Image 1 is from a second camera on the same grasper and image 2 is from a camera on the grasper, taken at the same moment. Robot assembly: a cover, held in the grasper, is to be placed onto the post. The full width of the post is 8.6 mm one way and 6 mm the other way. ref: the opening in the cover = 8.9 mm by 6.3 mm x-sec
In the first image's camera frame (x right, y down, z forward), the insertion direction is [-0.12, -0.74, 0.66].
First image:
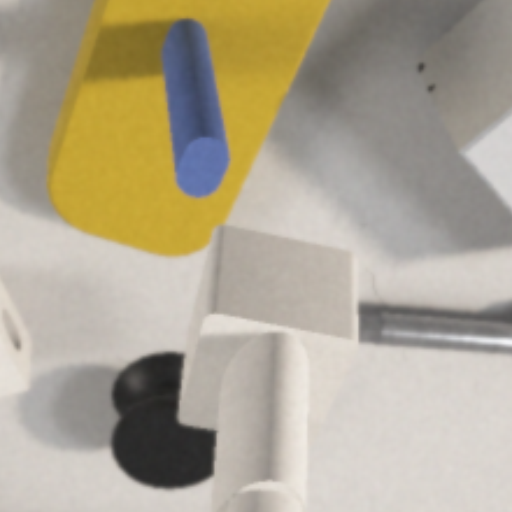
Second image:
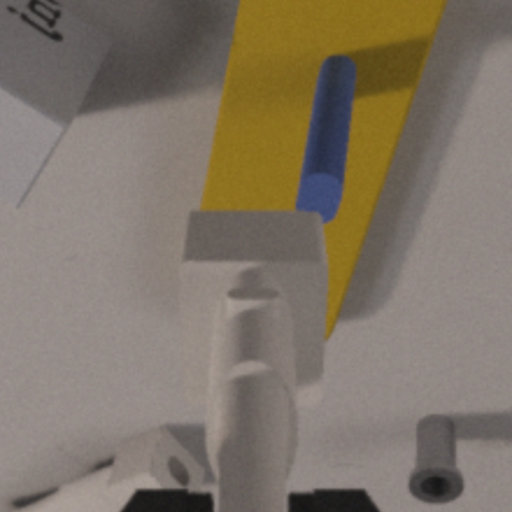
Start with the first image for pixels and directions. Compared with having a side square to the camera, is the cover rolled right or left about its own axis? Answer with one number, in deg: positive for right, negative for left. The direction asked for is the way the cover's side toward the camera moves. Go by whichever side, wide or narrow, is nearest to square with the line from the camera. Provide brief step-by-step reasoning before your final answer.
Across its leading end, its midline runs from x=199, y=282 to x=334, y=309
Square to the camera, that would run from x=198, y=292 to x=337, y=300
So it's rolled about 11° right
Final answer: 11
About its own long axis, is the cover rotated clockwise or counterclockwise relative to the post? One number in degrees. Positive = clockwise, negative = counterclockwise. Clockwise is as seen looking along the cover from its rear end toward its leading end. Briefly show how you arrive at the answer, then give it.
Across its leading end, its midline runs from x=199, y=282 to x=334, y=309
Matched to the post, that would run from x=203, y=272 to x=329, y=318
So it's rolled about 11° counterclockwise
Final answer: -11
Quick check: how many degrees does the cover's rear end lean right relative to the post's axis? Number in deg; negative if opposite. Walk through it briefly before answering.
Leading end at x=267, y=296
20 mm back along its center line: x=260, y=432
If it were straight, that would be at x=291, y=413
The difference has a component of 33.5 px left
At about 9.62 px/mm, that's 33.5 / 9.62 = 3.5 mm
Its rear end leans asin(3.5 / 20) = 10° that way, so its leading end points right
Final answer: -10
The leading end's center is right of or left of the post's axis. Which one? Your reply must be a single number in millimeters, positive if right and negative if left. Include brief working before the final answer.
Leading end at x=267, y=296, post at x=202, y=168
Gap along the axis ≈ 22.6 mm
Pushed straight on, it lands at x=246, y=192
Its miss has a component of 39.1 px right
Scale that way ≈ 7.68 px/mm
Offset = 39.1 / 7.68 = 5.1 mm
Final answer: 5.1
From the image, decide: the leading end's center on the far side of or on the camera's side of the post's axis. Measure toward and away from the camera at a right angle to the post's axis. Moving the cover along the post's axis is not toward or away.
Far side
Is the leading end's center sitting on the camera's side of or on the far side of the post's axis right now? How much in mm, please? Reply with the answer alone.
Far side, 4.7 mm
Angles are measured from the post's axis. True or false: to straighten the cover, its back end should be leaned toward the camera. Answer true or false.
true
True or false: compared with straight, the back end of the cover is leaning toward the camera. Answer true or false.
false
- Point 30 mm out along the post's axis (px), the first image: x=224, y=311
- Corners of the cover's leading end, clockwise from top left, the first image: x=215, y=220, x=359, y=251, x=312, y=361, x=185, y=337
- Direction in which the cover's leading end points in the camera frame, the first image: [0.04, -0.83, 0.56]
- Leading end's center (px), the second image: x=253, y=280
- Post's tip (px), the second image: x=318, y=199
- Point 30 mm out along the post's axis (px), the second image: x=298, y=339
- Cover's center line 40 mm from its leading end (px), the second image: x=251, y=489
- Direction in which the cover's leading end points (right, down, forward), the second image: [0.00, -0.57, 0.82]
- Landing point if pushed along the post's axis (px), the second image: x=273, y=180
